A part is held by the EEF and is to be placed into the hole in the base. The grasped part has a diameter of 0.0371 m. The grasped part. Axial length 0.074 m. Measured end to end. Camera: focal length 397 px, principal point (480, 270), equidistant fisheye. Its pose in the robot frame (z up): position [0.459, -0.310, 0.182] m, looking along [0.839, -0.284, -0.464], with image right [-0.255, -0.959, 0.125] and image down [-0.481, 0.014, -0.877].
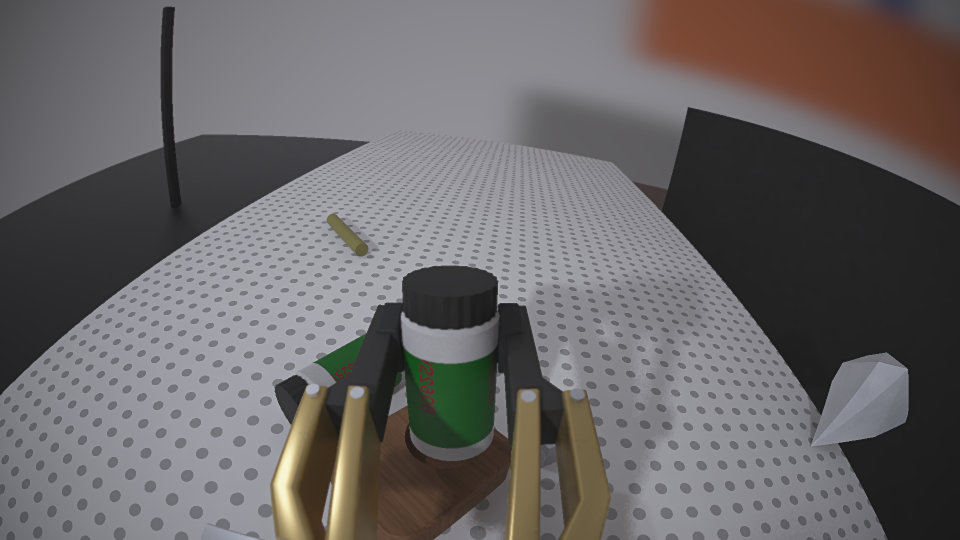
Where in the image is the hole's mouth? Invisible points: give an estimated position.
(443, 437)
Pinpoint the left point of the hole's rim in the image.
(405, 431)
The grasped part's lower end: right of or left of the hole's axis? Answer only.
Right
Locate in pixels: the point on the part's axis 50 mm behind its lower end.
(450, 338)
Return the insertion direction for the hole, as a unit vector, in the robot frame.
[0.00, 0.00, -1.00]
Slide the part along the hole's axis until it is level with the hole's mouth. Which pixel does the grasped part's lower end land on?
(449, 454)
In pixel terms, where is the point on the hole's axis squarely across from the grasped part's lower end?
(445, 417)
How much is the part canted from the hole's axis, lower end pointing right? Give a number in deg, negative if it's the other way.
6
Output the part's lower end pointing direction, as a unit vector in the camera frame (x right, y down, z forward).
[-0.02, 0.95, 0.30]
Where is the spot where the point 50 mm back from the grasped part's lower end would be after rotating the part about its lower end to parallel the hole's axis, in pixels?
(462, 352)
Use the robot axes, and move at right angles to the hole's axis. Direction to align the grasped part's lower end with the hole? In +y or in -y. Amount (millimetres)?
+y, 0.7 mm
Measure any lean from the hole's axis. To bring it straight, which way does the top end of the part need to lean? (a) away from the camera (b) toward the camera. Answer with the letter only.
b
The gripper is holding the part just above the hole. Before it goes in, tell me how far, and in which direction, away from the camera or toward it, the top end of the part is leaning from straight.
10 degrees, away from the camera
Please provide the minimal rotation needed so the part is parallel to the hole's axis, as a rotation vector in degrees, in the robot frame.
[3, -11, 0]
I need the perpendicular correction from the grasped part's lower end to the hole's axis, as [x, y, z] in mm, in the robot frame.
[11.0, 0.7, 0.0]
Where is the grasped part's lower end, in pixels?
(451, 435)
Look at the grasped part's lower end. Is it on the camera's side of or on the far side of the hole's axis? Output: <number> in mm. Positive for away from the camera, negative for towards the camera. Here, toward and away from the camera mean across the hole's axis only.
-10.4
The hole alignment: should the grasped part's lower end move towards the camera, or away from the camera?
Away
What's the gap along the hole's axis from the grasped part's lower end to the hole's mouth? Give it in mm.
15.2 mm
